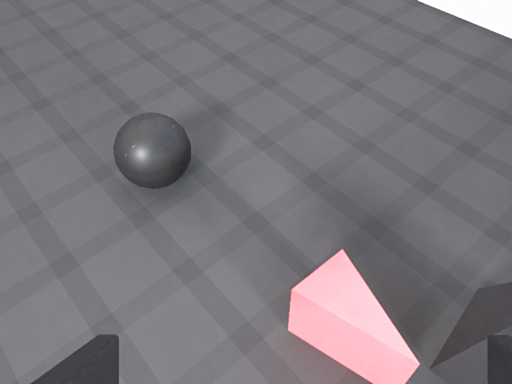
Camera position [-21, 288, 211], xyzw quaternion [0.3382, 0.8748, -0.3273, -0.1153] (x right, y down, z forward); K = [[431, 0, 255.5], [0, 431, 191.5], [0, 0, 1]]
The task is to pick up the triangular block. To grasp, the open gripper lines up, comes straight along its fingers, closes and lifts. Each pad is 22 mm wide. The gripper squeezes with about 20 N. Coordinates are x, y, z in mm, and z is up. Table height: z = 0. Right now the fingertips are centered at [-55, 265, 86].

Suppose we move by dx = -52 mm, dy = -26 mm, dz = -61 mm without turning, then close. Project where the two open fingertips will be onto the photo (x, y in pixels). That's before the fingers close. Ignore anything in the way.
[220, 297] and [441, 296]

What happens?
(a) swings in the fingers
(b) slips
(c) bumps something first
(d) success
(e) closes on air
d

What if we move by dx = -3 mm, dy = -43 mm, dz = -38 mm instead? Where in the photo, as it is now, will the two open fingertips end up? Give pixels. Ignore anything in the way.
[95, 318] and [353, 319]

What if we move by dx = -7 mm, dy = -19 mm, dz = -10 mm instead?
[115, 324] and [430, 324]
